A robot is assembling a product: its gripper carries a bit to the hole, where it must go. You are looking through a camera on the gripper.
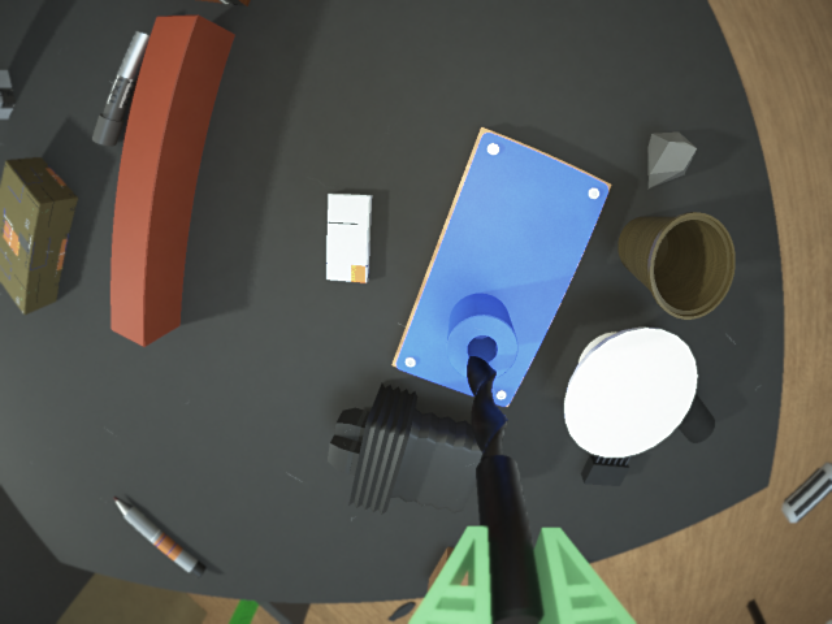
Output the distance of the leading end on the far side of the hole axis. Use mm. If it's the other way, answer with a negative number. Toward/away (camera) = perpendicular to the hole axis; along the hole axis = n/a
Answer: 5

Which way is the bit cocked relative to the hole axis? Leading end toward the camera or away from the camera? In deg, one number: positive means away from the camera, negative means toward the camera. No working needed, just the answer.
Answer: -4

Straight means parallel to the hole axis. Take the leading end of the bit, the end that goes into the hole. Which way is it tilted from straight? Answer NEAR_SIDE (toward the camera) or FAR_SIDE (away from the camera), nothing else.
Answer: NEAR_SIDE

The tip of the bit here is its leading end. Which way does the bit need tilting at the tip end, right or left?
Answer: Right

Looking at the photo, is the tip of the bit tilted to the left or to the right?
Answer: To the left.

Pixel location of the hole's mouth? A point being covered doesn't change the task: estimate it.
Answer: x=482, y=349

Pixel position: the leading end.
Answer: x=480, y=364

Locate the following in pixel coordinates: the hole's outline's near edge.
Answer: x=481, y=335

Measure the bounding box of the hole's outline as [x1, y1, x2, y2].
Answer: [467, 335, 497, 363]

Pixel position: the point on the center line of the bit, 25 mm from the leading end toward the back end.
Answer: x=487, y=408

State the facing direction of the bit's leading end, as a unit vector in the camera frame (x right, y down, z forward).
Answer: [0.06, -0.38, 0.92]

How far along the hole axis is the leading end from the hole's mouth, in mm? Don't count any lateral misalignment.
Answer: 1 mm

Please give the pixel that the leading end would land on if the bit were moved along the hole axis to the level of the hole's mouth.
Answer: x=480, y=364

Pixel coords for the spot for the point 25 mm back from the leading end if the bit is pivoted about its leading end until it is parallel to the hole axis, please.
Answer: x=483, y=403
